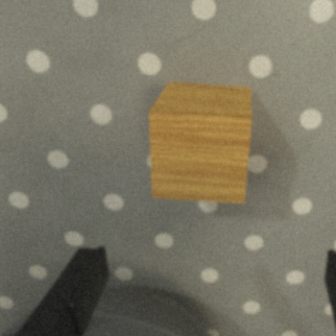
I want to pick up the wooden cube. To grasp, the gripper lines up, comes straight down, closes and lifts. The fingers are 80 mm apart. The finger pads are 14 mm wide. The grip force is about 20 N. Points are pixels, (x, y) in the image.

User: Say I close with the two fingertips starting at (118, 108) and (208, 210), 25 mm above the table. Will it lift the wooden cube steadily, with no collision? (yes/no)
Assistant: no
